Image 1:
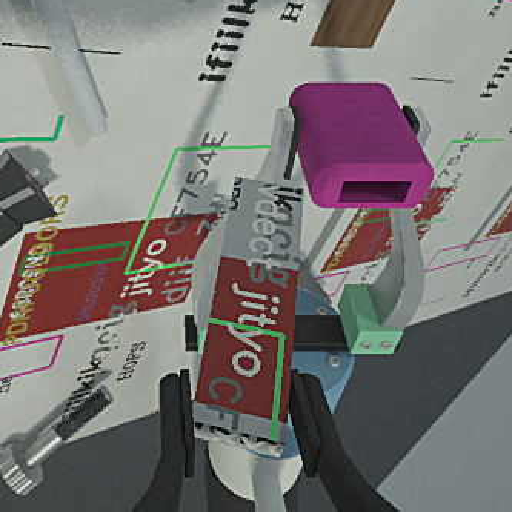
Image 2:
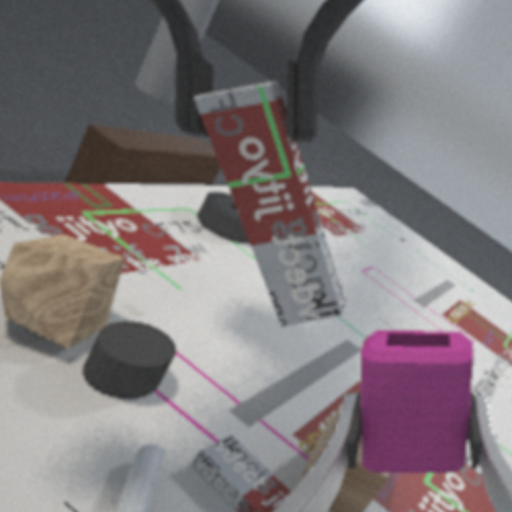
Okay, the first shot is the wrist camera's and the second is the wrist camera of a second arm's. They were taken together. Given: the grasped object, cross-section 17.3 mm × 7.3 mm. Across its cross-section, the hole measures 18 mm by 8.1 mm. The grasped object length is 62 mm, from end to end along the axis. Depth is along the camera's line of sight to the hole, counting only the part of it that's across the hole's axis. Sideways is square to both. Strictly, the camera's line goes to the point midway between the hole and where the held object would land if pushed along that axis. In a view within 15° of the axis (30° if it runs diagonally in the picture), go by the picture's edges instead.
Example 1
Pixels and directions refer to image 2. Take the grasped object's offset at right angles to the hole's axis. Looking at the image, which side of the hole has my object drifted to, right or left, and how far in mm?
Left, 29 mm

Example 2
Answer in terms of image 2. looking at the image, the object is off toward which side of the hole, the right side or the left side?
the left side

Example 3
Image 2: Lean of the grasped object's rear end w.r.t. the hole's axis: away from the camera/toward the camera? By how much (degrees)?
Toward, 3°

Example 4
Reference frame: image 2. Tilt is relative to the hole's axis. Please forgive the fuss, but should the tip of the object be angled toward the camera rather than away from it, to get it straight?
Yes

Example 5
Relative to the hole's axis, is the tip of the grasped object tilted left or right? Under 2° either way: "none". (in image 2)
Right

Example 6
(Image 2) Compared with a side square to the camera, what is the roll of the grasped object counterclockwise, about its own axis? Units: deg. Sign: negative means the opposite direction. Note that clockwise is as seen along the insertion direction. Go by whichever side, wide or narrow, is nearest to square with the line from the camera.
-19

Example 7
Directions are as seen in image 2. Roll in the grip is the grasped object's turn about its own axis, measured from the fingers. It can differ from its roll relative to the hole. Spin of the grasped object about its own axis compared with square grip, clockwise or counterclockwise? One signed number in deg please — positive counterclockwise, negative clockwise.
1

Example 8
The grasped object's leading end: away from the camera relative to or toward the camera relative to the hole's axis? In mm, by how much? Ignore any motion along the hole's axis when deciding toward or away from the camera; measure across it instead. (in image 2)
Away, 8 mm

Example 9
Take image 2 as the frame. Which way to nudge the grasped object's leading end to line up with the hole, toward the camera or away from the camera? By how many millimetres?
Toward, 8 mm

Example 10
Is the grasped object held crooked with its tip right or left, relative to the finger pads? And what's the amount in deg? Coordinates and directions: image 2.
Right, 14°
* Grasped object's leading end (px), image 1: (267, 191)
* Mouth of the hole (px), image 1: (374, 192)
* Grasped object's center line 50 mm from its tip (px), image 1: (243, 377)
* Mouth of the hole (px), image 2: (418, 340)
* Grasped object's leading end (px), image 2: (314, 315)
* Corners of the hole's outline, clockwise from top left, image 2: (387, 332), (449, 334), (451, 347), (385, 346)
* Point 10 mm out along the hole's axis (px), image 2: (419, 307)
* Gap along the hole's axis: 5 mm
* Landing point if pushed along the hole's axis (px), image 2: (315, 329)
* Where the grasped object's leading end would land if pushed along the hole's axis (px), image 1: (265, 179)
